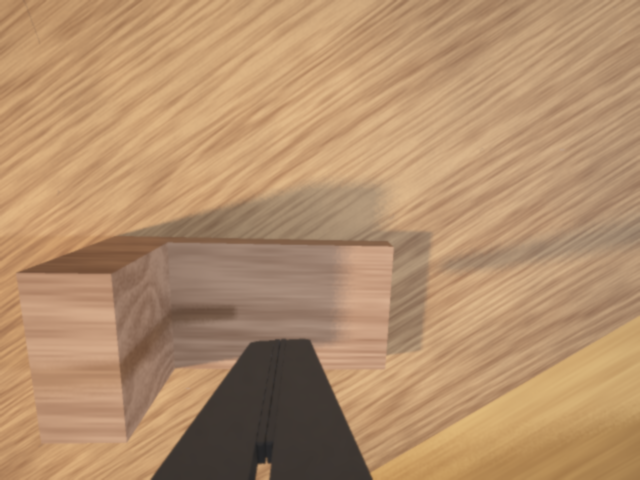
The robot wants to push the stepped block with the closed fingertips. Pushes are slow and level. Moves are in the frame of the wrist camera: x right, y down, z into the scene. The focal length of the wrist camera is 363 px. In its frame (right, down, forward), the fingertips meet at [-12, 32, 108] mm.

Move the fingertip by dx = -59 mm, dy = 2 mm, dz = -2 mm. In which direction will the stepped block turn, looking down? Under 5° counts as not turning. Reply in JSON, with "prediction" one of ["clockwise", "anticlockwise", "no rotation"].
{"prediction": "no rotation"}

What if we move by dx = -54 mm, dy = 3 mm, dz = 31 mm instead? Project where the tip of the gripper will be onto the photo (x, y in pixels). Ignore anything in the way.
[149, 328]

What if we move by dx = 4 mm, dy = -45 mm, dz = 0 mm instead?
[293, 196]
